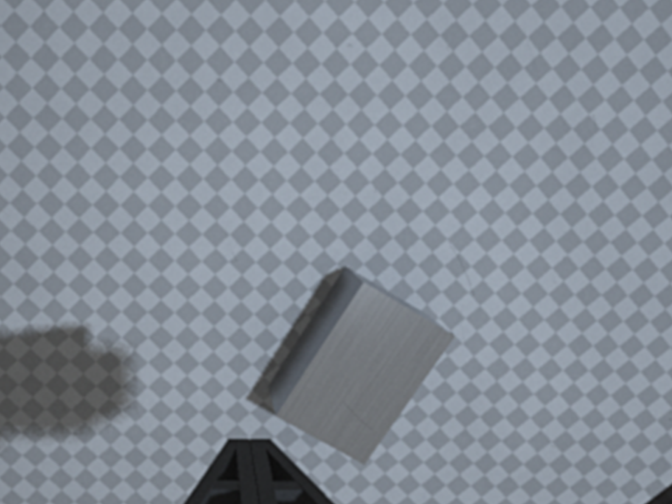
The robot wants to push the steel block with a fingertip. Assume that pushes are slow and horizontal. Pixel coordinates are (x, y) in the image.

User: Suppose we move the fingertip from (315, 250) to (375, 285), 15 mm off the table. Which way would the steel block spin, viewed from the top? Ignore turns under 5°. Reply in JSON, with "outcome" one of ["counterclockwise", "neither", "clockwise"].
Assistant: {"outcome": "clockwise"}
